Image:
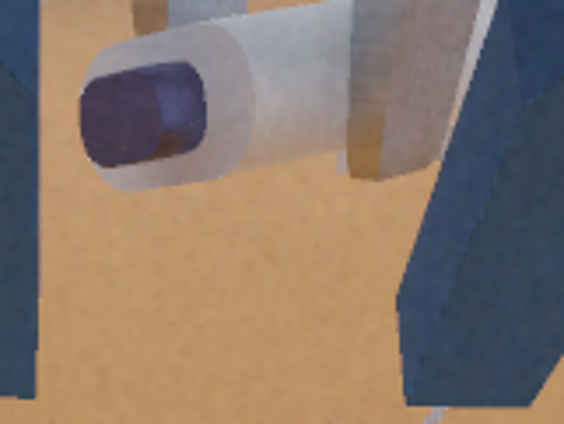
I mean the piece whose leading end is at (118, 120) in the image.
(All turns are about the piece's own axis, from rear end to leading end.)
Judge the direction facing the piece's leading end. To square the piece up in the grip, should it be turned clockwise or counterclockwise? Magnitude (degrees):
Clockwise, 12°
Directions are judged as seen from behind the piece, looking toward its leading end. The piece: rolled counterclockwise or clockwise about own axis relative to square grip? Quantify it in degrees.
Clockwise, 12°
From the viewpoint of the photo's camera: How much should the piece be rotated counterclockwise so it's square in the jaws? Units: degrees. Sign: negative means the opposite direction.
-12
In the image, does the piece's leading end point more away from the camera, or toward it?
Toward
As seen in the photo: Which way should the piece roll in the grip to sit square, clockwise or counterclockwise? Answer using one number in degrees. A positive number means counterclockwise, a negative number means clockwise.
-12
